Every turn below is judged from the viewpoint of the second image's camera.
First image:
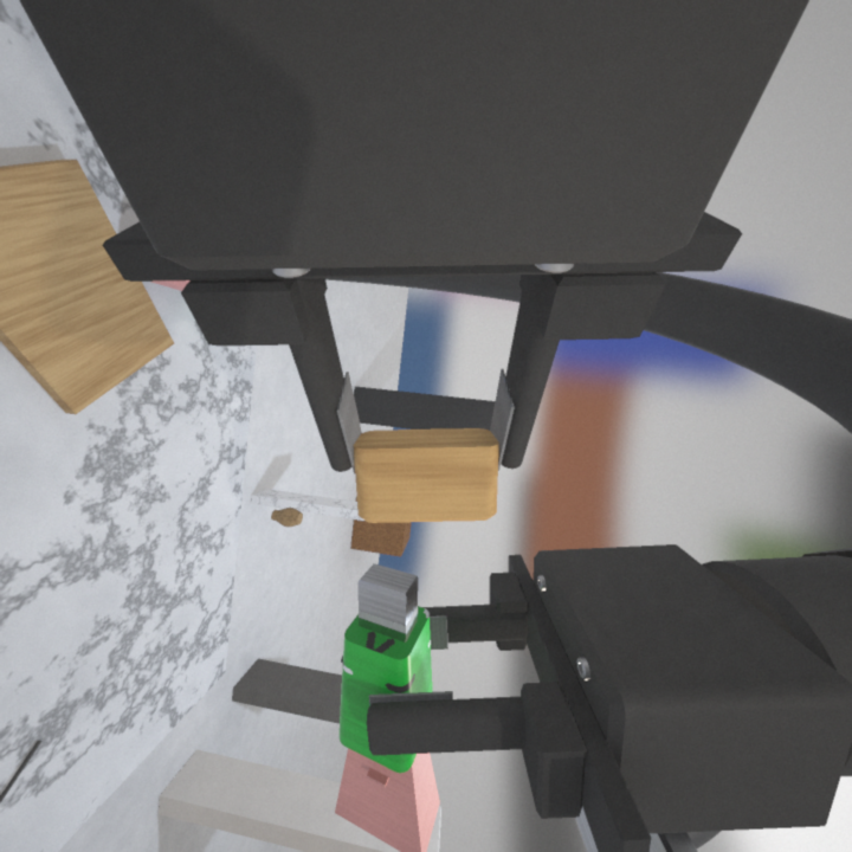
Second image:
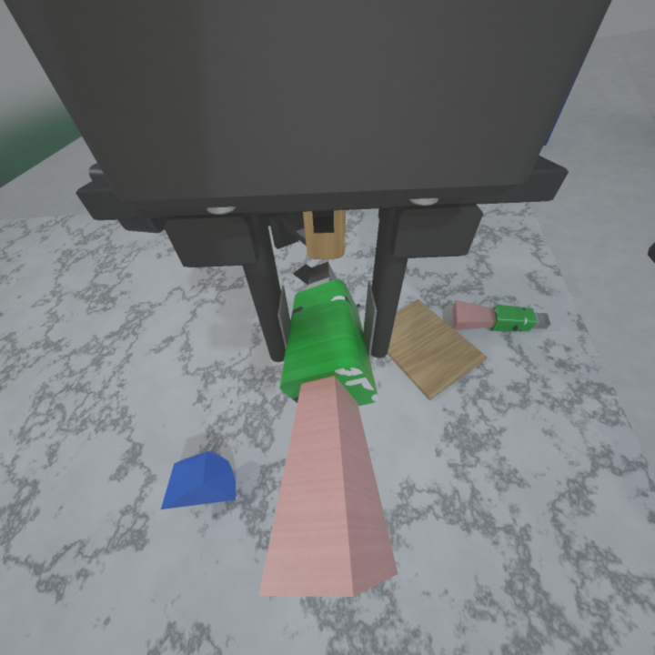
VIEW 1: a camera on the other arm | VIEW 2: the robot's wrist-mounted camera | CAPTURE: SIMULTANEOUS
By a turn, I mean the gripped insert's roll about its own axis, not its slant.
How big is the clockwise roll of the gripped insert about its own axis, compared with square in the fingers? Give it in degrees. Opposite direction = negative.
-21
